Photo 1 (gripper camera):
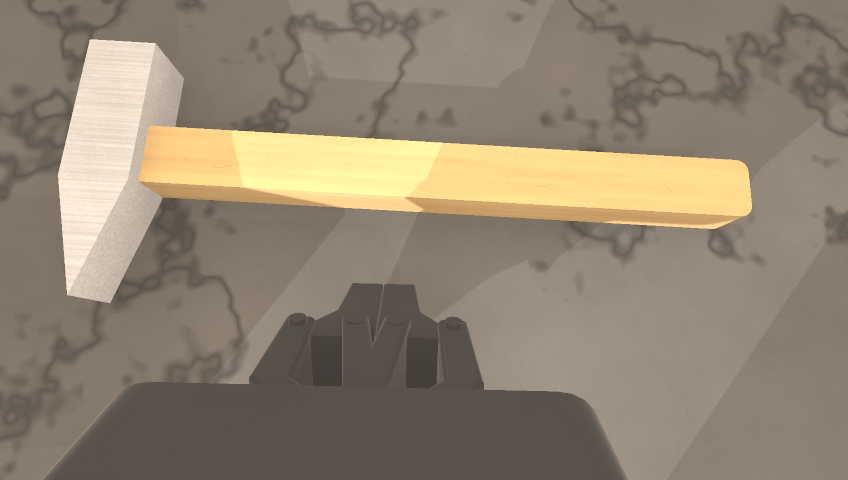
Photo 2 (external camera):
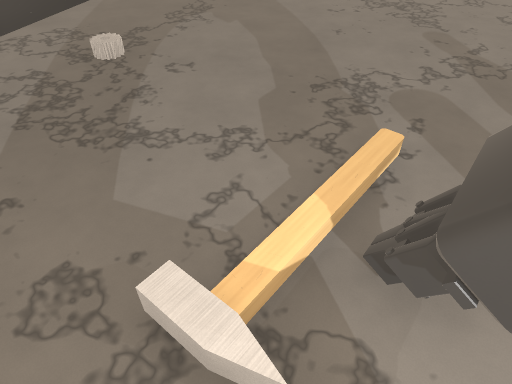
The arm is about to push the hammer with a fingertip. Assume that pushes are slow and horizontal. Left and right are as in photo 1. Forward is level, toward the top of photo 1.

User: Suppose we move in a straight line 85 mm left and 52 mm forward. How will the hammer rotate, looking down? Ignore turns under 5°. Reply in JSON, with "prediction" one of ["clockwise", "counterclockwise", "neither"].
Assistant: {"prediction": "neither"}
